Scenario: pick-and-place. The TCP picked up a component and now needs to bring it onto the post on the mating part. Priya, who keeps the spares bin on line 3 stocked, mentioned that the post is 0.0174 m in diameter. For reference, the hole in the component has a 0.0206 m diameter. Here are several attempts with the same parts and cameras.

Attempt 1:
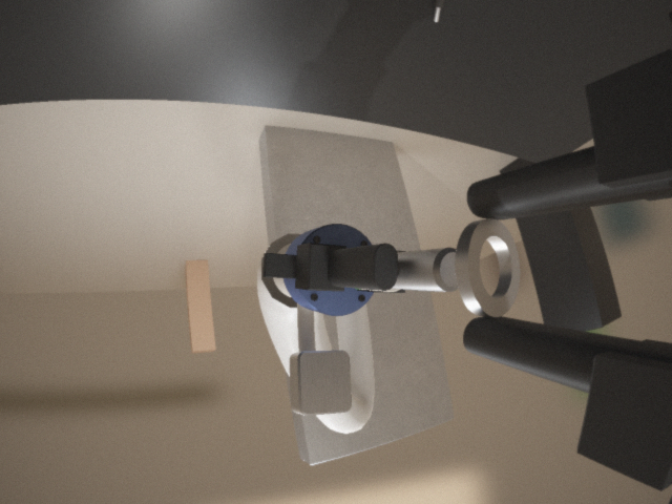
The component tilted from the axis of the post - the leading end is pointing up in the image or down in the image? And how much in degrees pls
Down, 3.1°
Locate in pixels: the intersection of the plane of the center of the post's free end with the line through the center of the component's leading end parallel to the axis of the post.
[448, 269]

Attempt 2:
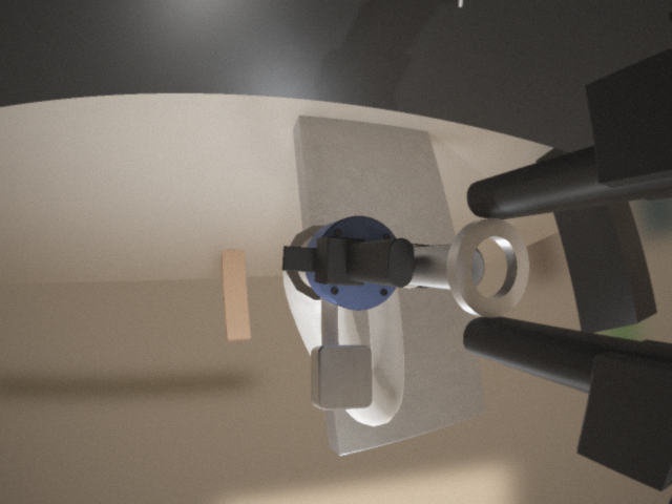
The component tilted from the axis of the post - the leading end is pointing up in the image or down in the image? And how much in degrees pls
0.0°
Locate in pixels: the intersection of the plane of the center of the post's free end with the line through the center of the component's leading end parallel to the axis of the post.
[469, 267]

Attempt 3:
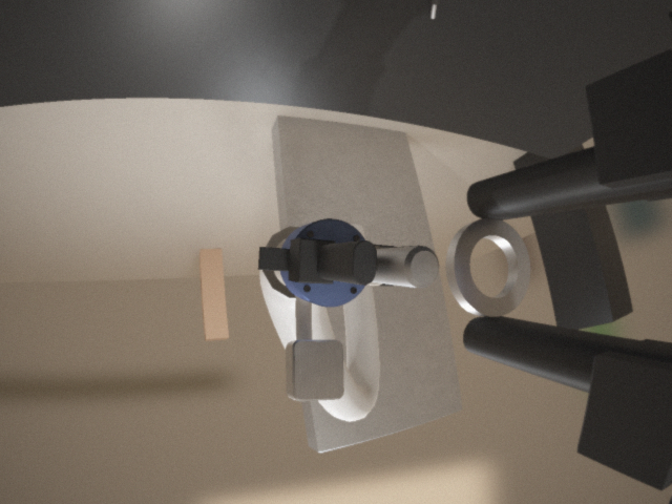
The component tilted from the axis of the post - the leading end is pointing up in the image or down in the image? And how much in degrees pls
Down, 6.4°
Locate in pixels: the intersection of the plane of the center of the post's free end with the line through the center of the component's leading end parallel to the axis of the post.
[434, 266]

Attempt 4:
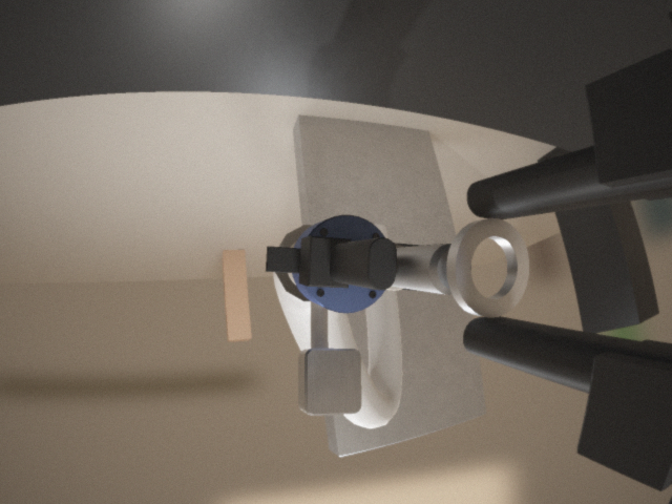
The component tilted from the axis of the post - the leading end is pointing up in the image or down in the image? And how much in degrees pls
0.0°
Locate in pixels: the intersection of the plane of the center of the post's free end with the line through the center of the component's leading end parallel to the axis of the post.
[480, 267]
